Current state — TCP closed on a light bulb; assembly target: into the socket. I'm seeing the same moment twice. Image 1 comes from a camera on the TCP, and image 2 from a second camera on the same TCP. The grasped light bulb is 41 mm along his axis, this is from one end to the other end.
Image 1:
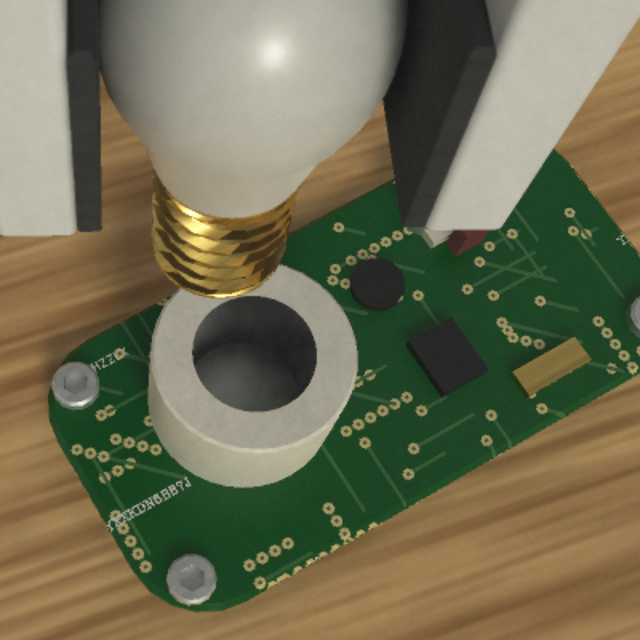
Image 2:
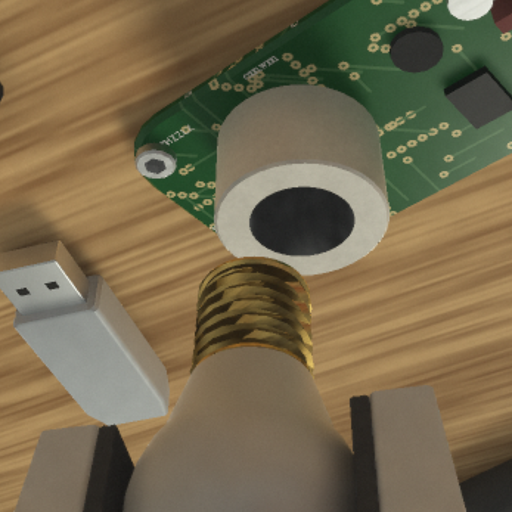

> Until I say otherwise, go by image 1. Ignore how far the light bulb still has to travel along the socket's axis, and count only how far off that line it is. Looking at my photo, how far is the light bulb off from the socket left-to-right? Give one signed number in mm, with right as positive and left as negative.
-7 mm
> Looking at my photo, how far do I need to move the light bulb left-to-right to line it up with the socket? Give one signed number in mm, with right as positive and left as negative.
+7 mm
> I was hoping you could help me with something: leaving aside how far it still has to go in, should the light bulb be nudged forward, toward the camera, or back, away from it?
forward
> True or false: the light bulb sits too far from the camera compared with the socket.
True
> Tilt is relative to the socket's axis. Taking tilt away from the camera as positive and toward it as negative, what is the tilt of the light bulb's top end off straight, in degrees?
+6°
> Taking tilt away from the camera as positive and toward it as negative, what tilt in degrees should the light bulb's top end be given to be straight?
-6°
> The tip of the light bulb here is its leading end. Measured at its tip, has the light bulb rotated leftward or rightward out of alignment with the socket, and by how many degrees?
Rightward, 2°
